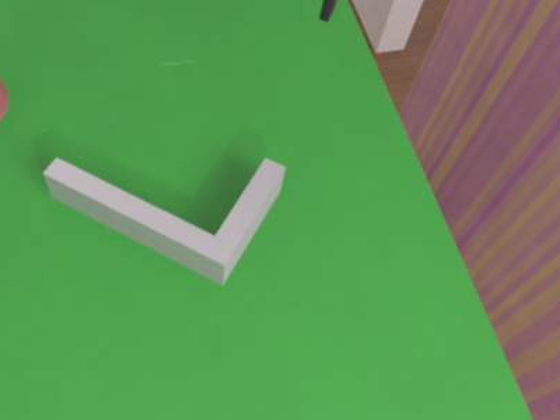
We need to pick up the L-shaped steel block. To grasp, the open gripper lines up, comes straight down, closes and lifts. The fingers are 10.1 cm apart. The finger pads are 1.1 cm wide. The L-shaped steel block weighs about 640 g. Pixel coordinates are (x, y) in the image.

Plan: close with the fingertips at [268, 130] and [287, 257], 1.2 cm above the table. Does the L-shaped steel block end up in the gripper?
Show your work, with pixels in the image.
Way in: clear.
The fingers overlap it by 1.6 cm from their tips.
They meet a corner or a slope.
That's too steep for friction to hold.
Answer: No.
